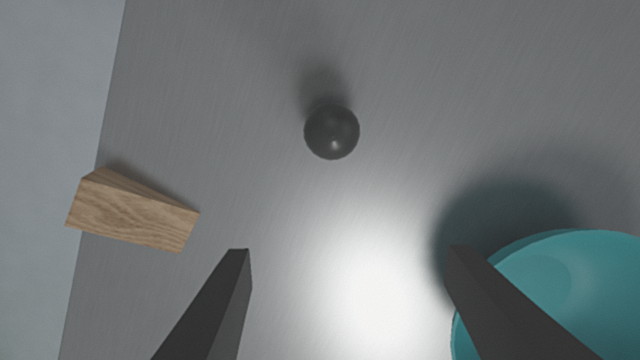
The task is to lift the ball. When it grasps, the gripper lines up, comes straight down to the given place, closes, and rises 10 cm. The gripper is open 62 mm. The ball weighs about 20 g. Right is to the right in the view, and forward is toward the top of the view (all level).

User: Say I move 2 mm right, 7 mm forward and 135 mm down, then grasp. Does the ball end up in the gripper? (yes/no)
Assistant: no

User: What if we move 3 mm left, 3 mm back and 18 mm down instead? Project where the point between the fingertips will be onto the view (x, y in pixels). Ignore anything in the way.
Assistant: [336, 243]

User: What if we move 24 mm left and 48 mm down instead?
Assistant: [283, 204]
